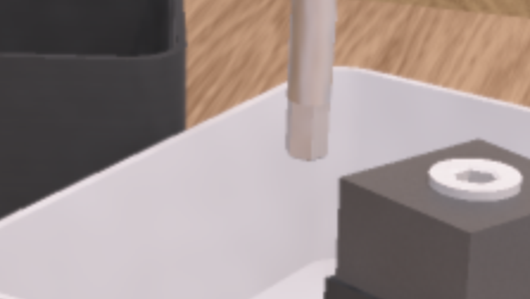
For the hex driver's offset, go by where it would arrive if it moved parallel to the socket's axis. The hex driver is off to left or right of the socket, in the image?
Left
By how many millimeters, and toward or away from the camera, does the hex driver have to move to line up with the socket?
24.5 mm away from the camera.
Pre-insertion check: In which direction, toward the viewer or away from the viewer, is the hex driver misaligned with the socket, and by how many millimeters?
Toward the viewer, 24.5 mm
